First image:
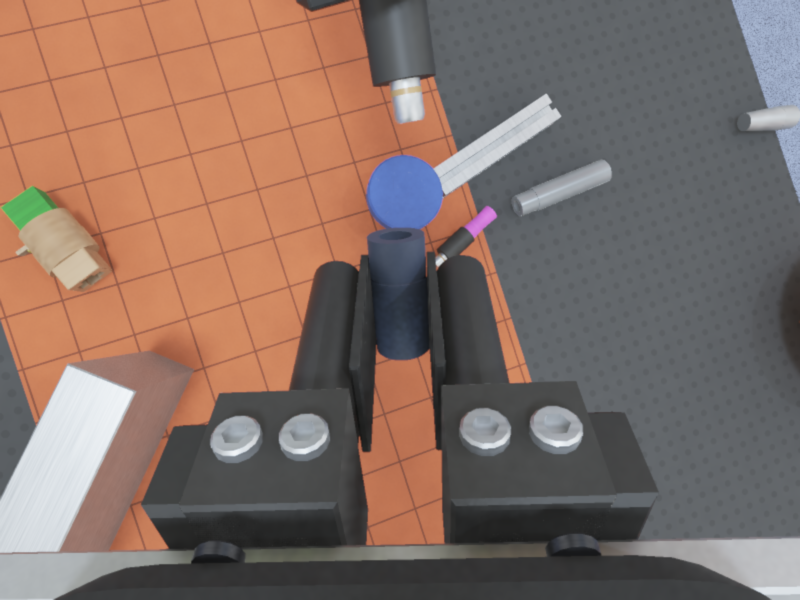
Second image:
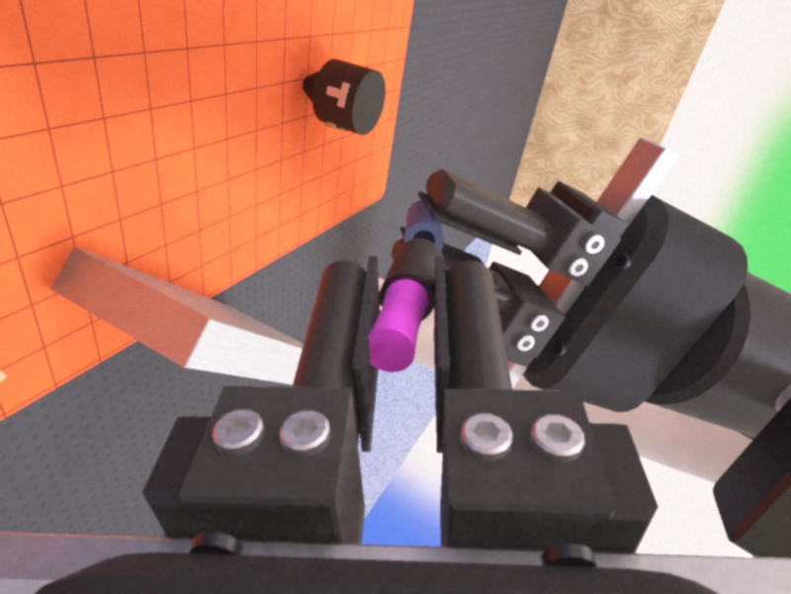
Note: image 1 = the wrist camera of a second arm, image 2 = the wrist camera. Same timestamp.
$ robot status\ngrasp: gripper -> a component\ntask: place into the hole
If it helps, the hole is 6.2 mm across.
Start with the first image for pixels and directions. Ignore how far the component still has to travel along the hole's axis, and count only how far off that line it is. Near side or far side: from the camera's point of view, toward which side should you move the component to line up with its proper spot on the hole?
Near side
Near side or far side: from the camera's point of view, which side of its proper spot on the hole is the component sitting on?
Far side
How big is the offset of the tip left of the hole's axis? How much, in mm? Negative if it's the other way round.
-4.0
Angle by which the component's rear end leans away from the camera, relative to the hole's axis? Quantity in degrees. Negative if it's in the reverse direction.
5.6
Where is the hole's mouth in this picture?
[395, 235]
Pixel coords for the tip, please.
[410, 121]
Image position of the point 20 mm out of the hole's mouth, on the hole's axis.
[387, 122]
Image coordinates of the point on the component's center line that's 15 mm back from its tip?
[396, 28]
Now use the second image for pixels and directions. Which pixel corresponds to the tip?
[423, 250]
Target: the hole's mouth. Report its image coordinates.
[423, 241]
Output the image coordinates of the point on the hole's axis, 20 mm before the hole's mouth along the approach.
[424, 268]
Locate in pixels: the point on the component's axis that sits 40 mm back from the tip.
[393, 338]
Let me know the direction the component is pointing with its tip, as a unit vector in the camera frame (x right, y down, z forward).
[0.19, -0.46, 0.87]
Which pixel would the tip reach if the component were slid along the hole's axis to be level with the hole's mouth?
[423, 225]
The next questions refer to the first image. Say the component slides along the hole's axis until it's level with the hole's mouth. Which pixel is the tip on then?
[416, 230]
